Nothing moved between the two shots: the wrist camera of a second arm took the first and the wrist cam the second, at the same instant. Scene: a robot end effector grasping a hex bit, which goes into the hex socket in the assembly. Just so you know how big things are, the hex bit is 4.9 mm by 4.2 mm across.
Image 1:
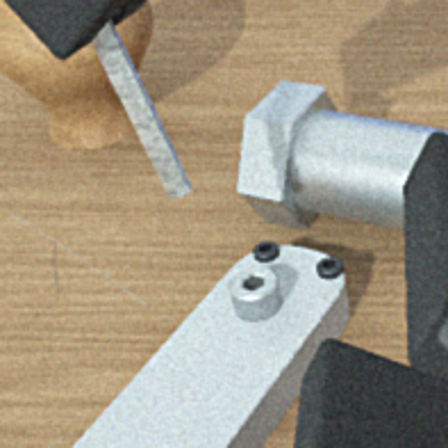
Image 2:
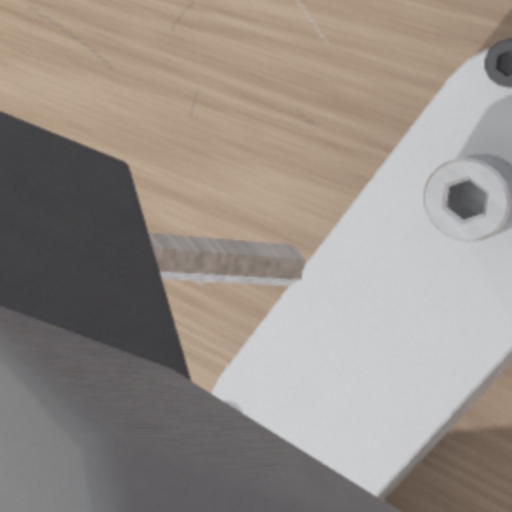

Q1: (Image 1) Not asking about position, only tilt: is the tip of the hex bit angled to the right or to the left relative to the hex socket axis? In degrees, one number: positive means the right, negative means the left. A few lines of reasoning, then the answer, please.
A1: Tip at (181, 193)
30 mm back along its center line: (111, 50)
If it were straight, that would be at (145, 51)
The difference has a component of 34.4 px to the left
At about 5.83 px/mm, that's 34.4 / 5.83 = 5.9 mm
Its rear end leans asin(5.9 / 30) = 11° that way, so its tip points to the right
Answer: +11
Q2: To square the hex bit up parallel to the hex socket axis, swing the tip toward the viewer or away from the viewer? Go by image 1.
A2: Away
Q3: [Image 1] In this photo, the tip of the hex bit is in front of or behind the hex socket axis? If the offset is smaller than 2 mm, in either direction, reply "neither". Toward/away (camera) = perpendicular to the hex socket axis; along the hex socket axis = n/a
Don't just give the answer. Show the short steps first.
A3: Image 1: tip at (181, 193), hex socket at (253, 281)
Image 2: tip at (290, 265), hex socket at (464, 200)
Let g be the gap along the axis, d the offset away from image 1's camera, and s the offset to the right in image 1
s ≈ -9.9 mm
In image 1 it looks 19.5 mm out along the axis: 0.77 g + 0.63 d + 0.02 s = 19.5
In image 2 it looks 1.3 mm across the axis (down is positive): -0.96 d + 0.28 s = 1.3
Solving: g = 29.1 mm, d = -4.2 mm
Answer: In front
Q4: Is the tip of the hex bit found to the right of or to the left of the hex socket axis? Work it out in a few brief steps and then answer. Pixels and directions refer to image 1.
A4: Tip at (181, 193), hex socket at (253, 281)
Gap along the axis ≈ 29.0 mm
Pushed straight in, it lands at (210, 305)
Its miss has a component of 47.1 px to the left
Scale that way ≈ 4.74 px/mm
Offset = 47.1 / 4.74 = 9.9 mm
Answer: Left
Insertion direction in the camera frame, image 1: [0.08, 0.78, 0.62]
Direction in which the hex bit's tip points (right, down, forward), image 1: [0.31, 0.82, 0.49]
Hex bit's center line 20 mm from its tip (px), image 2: (170, 257)
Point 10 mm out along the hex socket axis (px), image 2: (435, 209)
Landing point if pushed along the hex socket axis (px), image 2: (390, 233)
